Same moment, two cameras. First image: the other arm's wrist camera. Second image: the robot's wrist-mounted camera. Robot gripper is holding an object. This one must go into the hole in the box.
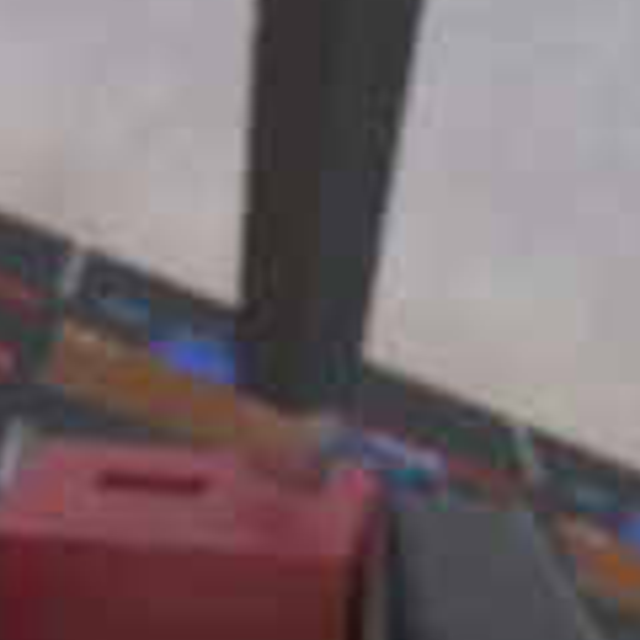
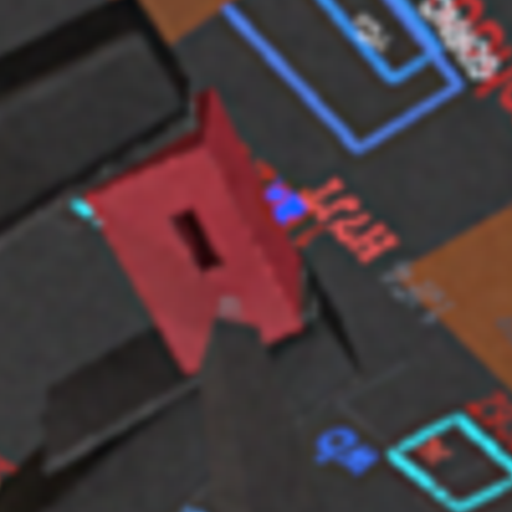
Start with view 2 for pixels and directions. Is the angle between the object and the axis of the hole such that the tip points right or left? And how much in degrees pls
left, 9°
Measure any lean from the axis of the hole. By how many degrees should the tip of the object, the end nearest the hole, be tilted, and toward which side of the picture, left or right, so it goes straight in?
9° to the right
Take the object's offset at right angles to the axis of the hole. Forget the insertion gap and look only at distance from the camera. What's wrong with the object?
Too far from the camera.
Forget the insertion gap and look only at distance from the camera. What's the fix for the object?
Move it toward the camera.
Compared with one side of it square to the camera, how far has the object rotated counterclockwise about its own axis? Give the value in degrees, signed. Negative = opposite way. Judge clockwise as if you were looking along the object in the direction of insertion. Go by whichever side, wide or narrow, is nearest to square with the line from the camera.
-26
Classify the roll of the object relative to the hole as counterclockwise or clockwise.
clockwise
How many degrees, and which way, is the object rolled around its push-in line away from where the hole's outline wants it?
42° clockwise.
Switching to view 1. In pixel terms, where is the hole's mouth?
(151, 481)
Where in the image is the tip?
(282, 481)
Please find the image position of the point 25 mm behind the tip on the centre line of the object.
(331, 61)
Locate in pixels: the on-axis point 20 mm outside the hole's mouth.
(143, 164)
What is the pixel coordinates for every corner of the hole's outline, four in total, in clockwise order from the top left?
(103, 469), (210, 476), (201, 494), (92, 486)
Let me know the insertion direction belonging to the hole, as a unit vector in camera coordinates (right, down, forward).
[-0.02, 0.94, 0.33]
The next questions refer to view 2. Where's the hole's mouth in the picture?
(196, 242)
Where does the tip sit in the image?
(222, 321)
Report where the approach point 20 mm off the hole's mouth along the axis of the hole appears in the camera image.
(182, 342)
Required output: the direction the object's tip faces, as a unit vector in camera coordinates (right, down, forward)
[-0.15, -0.57, 0.81]
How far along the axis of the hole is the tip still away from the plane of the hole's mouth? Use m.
0.001 m
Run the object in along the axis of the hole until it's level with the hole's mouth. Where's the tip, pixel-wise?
(223, 315)
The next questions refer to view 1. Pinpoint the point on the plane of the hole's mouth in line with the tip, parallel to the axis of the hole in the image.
(282, 500)
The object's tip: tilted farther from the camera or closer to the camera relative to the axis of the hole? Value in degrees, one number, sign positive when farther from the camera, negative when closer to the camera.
-6
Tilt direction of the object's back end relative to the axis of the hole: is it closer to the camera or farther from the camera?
farther
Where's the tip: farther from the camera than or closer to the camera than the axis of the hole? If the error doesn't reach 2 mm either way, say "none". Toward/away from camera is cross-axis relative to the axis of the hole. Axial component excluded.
closer
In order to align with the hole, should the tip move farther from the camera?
yes
